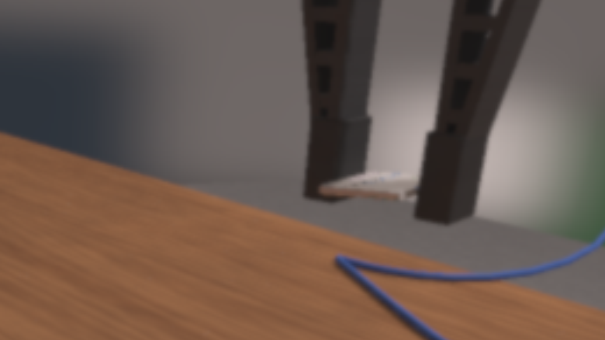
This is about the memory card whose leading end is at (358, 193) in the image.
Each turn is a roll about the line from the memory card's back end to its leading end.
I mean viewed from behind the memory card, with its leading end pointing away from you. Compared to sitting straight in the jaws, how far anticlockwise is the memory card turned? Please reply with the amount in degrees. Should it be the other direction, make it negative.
-4

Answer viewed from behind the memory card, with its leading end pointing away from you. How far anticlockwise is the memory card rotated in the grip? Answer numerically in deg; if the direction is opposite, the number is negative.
-4

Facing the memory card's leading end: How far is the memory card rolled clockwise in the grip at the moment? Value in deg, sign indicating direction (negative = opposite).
-4
